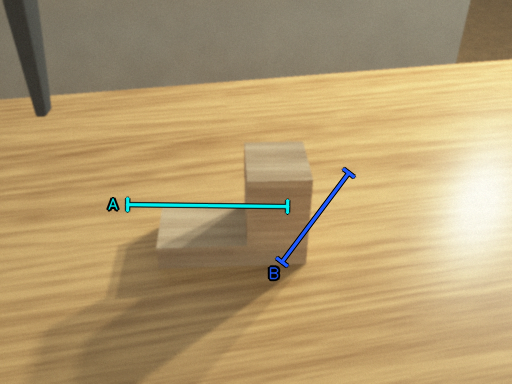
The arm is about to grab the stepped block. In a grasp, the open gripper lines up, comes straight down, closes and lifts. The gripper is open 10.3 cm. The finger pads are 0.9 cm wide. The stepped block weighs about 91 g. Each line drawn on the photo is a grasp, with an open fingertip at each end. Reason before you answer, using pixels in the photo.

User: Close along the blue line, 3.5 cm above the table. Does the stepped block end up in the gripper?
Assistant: Open fingertips: [282, 262] and [348, 173]
Way in: clear.
The fingers overlap it by 3.0 cm from their tips.
They meet a corner or a slope.
That's too steep for friction to hold.
Answer: No
